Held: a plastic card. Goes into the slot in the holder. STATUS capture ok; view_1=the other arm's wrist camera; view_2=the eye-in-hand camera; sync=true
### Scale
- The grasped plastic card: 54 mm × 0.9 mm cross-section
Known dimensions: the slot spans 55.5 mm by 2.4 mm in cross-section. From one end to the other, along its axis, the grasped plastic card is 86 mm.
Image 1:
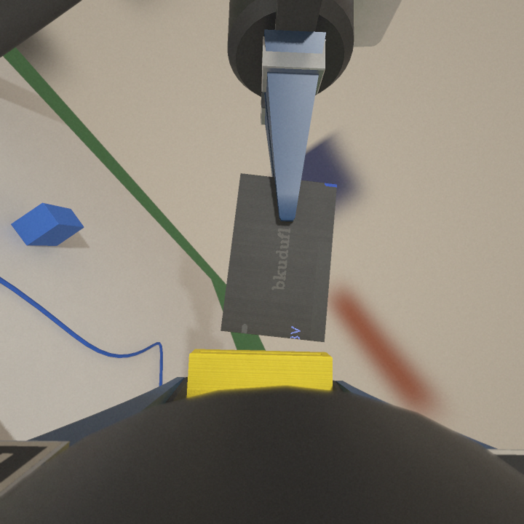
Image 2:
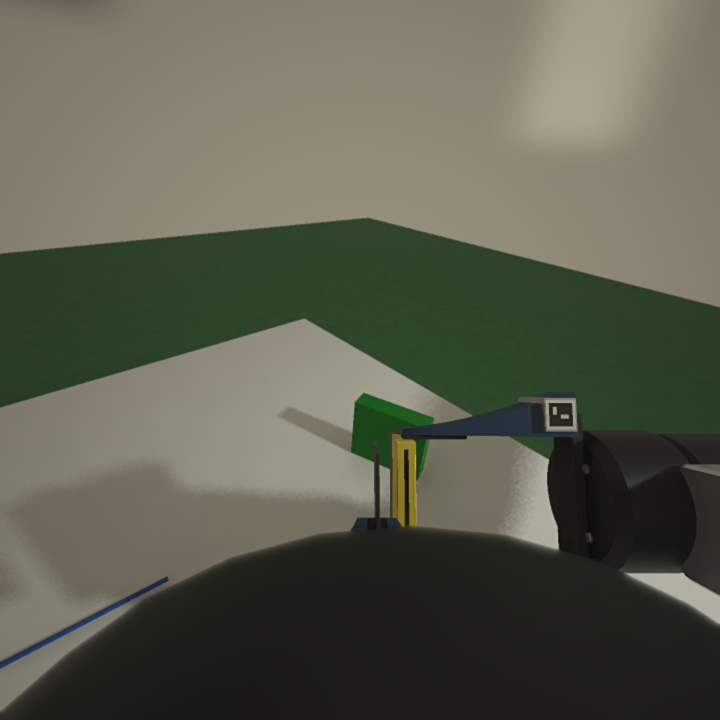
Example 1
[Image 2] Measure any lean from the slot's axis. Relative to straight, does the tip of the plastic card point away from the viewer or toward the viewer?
away
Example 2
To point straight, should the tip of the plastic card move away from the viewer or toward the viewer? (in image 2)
toward
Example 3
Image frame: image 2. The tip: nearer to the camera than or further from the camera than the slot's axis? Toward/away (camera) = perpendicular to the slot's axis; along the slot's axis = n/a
nearer
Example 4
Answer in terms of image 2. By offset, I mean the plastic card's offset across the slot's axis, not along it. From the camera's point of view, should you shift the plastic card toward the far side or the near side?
The far side
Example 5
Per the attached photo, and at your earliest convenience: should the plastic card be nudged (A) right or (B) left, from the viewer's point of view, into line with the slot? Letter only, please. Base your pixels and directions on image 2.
A
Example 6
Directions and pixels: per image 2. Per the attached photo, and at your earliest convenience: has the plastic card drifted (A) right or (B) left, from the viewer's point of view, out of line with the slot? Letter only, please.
B
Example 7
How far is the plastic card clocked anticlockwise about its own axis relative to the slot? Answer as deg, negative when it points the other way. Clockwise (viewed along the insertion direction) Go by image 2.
0
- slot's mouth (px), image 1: (261, 352)
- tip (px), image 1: (272, 336)
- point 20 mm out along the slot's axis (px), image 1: (262, 308)
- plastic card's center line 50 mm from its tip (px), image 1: (282, 242)
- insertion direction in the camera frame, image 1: [-0.03, 0.99, -0.11]
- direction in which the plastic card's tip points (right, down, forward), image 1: [-0.11, 0.99, -0.12]
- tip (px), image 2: (375, 495)
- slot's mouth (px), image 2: (406, 505)
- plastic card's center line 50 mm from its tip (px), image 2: (376, 523)
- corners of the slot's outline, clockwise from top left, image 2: (403, 449), (408, 449), (409, 563), (405, 562)
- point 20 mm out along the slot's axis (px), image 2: (411, 519)
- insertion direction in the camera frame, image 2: [0.02, 0.09, 1.00]
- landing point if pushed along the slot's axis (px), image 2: (374, 492)
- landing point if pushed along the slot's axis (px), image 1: (272, 345)
